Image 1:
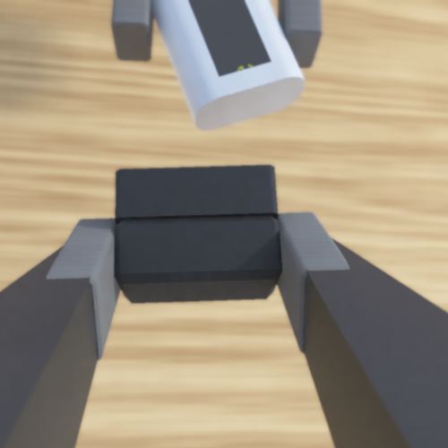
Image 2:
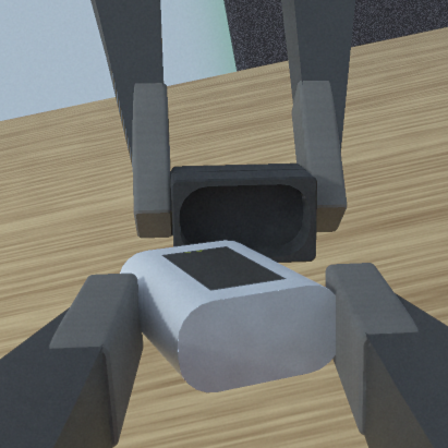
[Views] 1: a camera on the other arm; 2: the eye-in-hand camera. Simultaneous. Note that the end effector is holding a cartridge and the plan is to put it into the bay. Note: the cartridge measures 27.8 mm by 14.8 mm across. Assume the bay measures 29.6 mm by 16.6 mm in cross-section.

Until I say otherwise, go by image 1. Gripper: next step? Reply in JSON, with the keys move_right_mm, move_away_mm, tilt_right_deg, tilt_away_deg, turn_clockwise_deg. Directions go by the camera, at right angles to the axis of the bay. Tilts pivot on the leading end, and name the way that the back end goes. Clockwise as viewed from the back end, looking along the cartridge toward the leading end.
{"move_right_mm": -13.2, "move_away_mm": -7.3, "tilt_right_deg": 17, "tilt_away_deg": 2, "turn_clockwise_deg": 1}
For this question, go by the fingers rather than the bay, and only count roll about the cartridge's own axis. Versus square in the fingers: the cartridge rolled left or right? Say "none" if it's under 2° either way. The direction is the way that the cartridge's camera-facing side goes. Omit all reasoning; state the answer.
none
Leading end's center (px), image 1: [250, 104]
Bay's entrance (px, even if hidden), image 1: [195, 185]
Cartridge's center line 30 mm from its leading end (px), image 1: [208, 4]
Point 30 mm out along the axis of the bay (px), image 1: [192, 67]
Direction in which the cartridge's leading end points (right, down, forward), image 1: [0.33, 0.91, -0.26]
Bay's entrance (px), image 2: [245, 222]
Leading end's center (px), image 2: [188, 282]
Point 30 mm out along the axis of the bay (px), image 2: [260, 255]
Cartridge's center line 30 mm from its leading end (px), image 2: [247, 326]
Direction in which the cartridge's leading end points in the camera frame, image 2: [-0.39, -0.28, 0.88]
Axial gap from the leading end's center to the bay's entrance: 24 mm
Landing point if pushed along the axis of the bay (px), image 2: [185, 252]
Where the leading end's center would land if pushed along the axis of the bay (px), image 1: [255, 195]
